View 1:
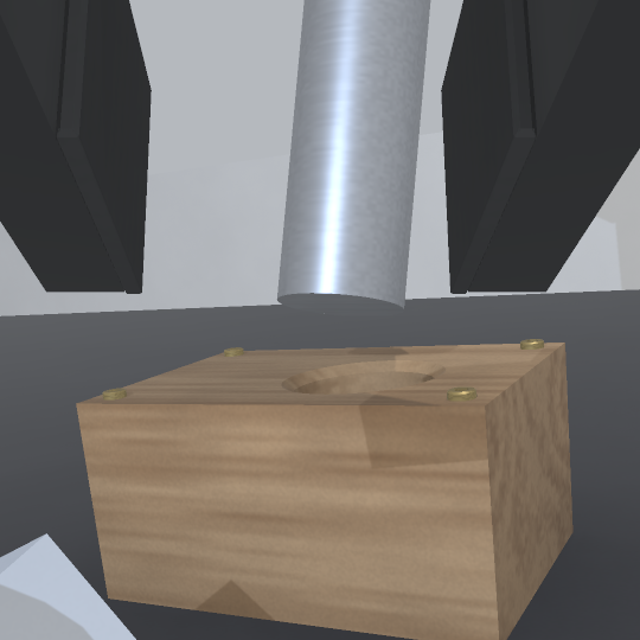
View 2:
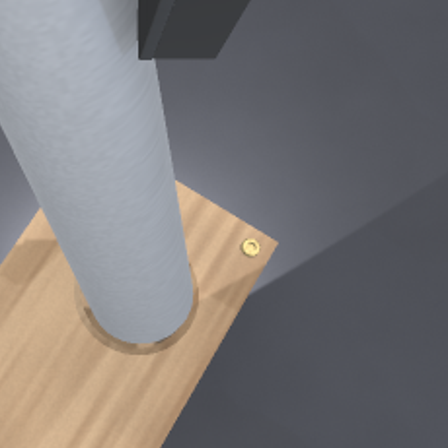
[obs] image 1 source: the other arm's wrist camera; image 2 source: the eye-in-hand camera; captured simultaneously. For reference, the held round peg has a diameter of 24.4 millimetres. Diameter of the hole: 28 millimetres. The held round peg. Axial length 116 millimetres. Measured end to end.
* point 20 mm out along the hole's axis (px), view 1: (353, 272)
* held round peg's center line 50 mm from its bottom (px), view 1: (362, 50)
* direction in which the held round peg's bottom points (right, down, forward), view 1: [-0.09, 1.00, -0.03]
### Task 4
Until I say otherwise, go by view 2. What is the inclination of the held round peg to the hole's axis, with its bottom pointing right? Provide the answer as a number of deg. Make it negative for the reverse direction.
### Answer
14
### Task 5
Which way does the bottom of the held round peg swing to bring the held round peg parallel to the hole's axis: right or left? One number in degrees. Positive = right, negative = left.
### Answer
-14
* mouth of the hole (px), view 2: (136, 291)
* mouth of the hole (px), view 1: (362, 376)
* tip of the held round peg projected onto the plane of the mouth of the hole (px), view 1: (347, 377)
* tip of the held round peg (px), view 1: (340, 305)
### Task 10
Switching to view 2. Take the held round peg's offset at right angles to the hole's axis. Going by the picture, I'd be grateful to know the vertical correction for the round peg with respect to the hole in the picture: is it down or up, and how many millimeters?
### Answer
Up, 3.0 mm
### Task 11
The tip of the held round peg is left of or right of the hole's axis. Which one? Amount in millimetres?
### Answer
left, 0.9 mm
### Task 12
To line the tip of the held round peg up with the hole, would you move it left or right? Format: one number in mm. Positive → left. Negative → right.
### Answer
-0.9
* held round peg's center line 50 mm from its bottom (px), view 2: (107, 190)
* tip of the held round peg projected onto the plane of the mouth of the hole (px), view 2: (133, 302)
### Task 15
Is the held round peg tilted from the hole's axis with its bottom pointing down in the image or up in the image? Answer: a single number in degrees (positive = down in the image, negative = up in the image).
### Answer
13
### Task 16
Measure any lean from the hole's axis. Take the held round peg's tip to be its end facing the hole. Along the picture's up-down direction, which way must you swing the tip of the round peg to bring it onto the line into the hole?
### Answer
Upward
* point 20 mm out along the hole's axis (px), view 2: (147, 276)
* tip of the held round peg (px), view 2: (140, 293)
